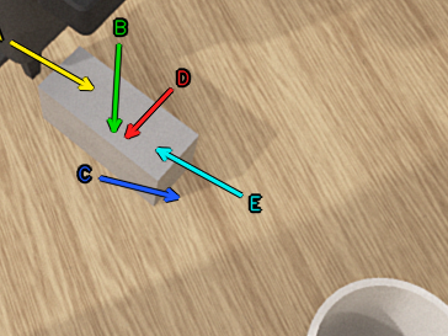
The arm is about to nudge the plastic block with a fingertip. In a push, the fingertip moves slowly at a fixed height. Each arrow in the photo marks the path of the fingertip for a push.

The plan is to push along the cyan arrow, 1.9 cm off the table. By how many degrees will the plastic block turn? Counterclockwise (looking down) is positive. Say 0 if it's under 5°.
0
